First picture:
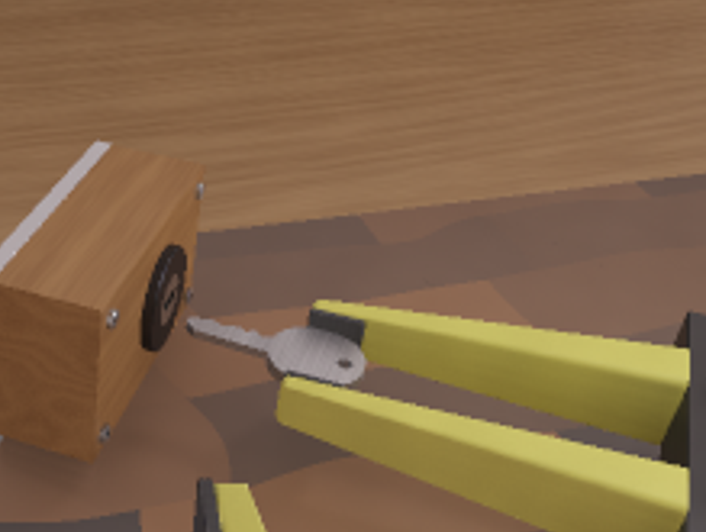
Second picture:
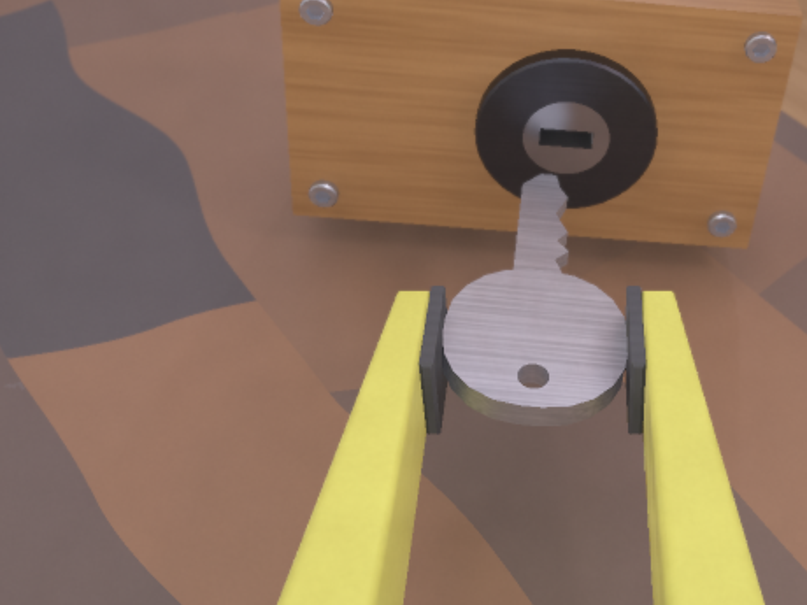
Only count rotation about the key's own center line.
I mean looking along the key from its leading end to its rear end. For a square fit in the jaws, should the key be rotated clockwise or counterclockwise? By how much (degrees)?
6° clockwise
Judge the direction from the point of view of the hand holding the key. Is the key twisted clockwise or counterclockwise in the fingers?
Clockwise
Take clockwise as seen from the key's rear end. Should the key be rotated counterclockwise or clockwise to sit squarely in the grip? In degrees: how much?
6° counterclockwise
